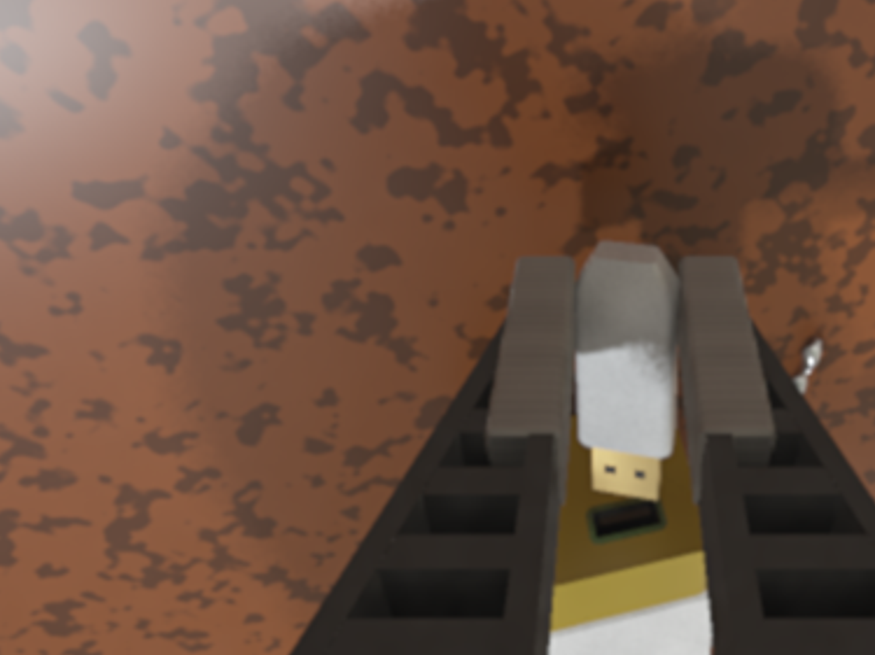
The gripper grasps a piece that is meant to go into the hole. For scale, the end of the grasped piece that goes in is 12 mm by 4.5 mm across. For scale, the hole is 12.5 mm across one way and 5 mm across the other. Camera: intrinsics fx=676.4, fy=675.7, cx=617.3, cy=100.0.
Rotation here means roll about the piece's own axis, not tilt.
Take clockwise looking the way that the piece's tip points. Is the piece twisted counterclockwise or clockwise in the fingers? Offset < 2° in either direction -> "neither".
Clockwise
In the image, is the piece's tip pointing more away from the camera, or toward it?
Away
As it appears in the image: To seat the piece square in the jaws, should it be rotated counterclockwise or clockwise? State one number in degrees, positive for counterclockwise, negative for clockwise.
11
